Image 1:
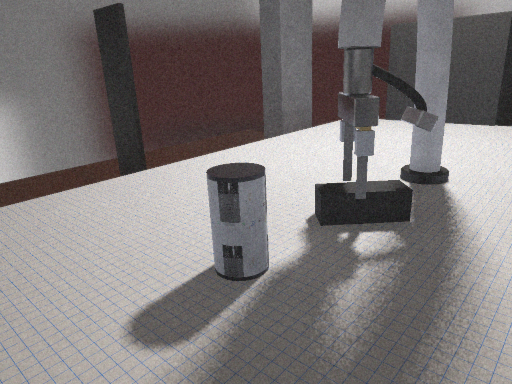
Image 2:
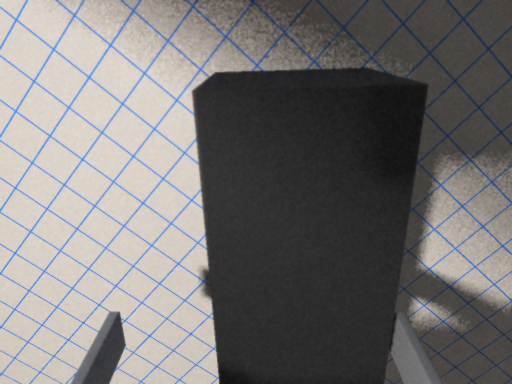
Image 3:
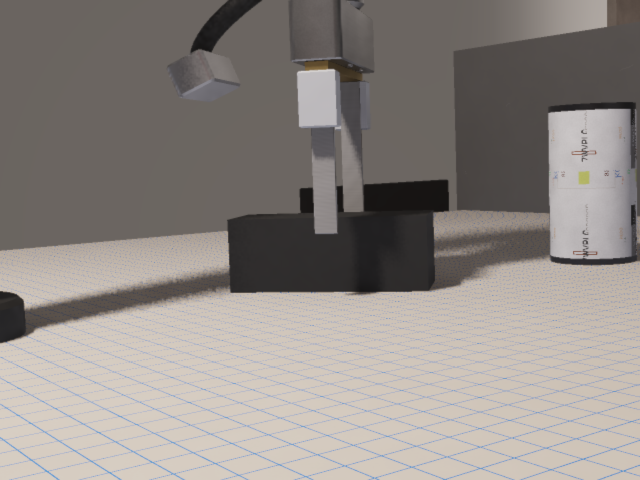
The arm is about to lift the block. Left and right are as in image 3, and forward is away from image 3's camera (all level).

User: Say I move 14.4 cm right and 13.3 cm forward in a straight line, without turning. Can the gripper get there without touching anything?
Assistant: No.
